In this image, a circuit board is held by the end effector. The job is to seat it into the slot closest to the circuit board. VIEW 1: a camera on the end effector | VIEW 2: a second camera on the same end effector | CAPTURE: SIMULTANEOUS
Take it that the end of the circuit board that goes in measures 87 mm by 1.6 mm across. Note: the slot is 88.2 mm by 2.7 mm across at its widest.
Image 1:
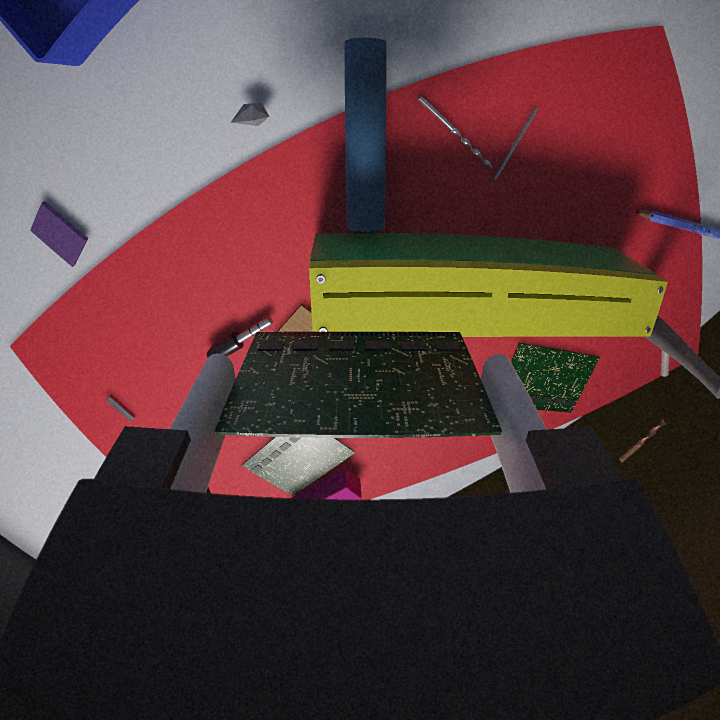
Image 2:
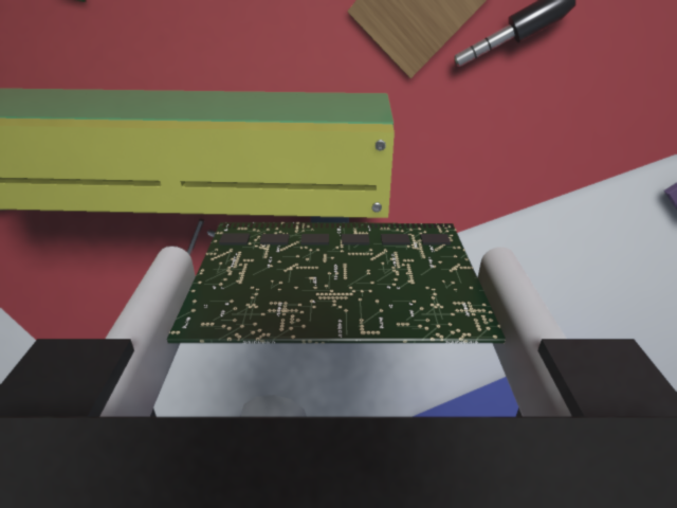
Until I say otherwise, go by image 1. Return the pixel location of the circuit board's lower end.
(358, 332)
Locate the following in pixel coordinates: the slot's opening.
(410, 294)
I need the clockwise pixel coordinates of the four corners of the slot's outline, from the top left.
(325, 292), (490, 292), (490, 297), (325, 297)
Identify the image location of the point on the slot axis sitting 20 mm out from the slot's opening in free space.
(417, 311)
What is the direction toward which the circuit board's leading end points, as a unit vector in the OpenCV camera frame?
[0.00, -0.54, 0.84]
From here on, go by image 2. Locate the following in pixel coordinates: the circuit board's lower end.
(336, 224)
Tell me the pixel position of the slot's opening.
(277, 186)
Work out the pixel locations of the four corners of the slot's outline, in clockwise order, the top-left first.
(182, 181), (373, 185), (373, 191), (183, 187)
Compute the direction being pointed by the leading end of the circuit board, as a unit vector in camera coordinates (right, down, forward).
[0.00, -0.54, 0.84]
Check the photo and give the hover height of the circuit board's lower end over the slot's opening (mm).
37
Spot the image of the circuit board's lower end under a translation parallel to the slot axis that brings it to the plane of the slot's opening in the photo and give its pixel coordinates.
(340, 184)
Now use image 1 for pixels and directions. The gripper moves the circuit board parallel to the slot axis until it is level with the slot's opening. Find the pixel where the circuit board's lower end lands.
(354, 297)
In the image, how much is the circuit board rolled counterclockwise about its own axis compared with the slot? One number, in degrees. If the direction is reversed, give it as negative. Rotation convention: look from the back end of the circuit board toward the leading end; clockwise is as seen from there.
0
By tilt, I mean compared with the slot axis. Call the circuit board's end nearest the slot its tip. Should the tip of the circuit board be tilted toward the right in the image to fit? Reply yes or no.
no
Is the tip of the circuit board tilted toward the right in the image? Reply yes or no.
yes
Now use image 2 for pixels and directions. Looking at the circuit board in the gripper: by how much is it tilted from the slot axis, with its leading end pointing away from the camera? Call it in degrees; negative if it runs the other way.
+1
